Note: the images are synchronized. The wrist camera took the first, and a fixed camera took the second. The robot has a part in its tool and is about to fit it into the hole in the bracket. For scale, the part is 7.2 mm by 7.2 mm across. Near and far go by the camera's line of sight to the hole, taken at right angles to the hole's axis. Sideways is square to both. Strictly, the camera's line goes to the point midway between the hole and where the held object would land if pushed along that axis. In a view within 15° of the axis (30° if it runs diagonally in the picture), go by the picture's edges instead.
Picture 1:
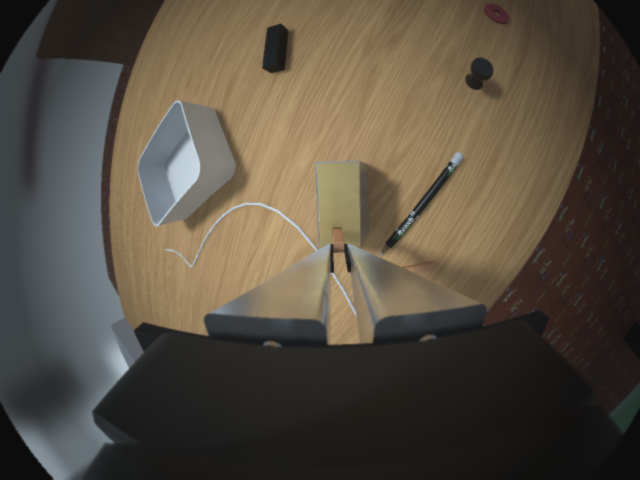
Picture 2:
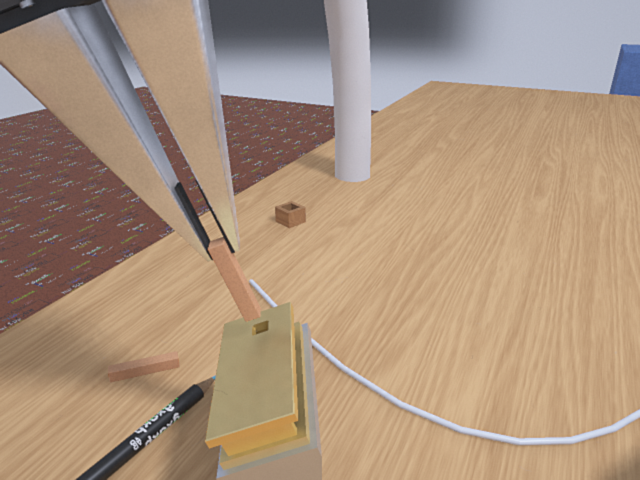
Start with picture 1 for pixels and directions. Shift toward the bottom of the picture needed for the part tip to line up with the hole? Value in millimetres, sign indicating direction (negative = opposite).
1.1
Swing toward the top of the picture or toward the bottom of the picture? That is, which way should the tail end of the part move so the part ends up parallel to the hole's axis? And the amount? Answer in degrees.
0.0°
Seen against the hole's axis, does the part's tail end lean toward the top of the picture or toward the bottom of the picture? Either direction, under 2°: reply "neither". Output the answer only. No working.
neither
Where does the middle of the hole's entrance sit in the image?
x=337, y=232
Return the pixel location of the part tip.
x=337, y=233
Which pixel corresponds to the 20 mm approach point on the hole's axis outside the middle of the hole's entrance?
x=338, y=238
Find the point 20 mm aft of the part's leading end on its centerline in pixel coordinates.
x=338, y=239
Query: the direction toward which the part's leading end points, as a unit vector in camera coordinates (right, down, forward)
[0.04, -0.25, 0.97]
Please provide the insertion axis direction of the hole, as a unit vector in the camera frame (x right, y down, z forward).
[0.04, -0.25, 0.97]
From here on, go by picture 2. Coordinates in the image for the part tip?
x=253, y=315
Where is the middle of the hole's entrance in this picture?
x=260, y=327
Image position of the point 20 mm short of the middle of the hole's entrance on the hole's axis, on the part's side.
x=242, y=293
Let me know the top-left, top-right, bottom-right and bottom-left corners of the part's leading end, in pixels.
x=247, y=313, x=260, y=309, x=259, y=317, x=246, y=321
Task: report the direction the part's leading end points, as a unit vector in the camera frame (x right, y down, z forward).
[0.33, 0.83, 0.45]
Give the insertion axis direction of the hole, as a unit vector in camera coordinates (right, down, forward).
[0.33, 0.83, 0.45]
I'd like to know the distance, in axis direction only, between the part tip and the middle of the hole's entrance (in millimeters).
8.2
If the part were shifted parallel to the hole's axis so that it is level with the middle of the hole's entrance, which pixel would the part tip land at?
x=260, y=329
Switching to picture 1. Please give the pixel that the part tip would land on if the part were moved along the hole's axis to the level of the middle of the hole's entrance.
x=337, y=230
